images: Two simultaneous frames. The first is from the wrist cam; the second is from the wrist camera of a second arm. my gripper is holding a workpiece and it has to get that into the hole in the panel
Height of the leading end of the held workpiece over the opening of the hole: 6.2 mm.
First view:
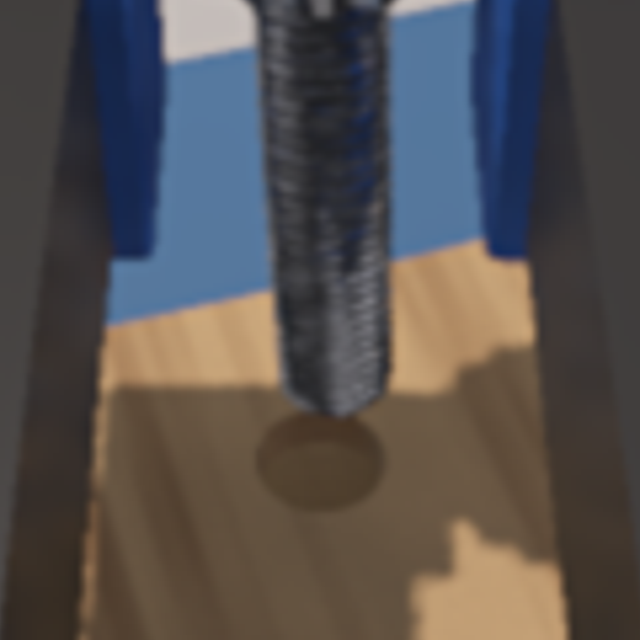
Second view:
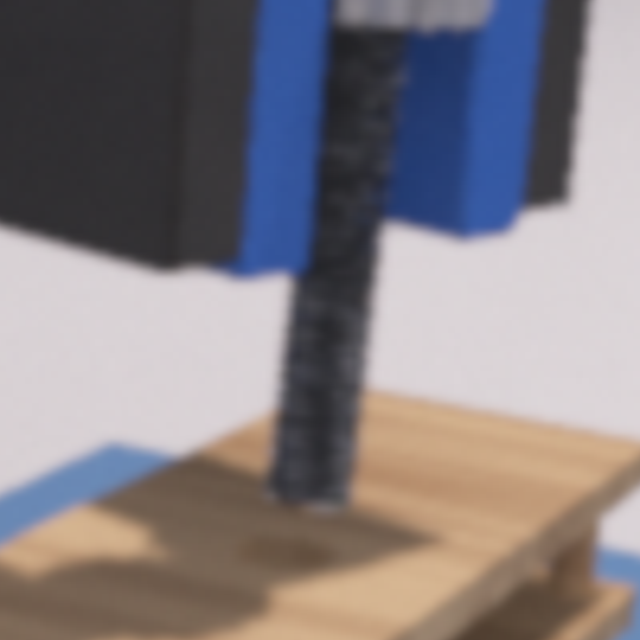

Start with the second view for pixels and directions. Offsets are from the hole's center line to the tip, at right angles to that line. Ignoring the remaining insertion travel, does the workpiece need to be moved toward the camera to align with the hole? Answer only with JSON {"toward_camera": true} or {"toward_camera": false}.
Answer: {"toward_camera": false}
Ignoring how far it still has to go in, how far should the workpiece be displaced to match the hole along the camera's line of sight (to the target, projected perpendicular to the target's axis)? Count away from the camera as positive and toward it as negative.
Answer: +2.7 mm
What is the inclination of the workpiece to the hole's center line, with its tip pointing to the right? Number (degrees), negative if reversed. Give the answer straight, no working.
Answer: -2
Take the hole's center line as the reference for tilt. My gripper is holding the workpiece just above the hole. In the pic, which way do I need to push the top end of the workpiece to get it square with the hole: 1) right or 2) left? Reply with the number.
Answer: 2
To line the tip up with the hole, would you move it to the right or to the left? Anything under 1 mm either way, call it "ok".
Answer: left
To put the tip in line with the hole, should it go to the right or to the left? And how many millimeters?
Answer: 1.5 mm left
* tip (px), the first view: (335, 374)
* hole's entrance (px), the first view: (321, 459)
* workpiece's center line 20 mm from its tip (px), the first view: (327, 171)
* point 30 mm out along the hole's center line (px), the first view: (319, 168)
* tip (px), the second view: (308, 496)
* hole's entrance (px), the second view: (286, 553)
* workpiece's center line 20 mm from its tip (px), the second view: (334, 267)
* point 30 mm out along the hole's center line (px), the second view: (312, 212)
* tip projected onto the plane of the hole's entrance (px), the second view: (302, 564)
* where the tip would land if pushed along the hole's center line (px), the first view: (335, 426)
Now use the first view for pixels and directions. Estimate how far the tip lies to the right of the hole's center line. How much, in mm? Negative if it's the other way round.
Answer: 1.0
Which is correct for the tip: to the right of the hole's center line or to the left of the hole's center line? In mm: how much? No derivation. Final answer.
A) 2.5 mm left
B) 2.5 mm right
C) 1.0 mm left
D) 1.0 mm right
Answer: D
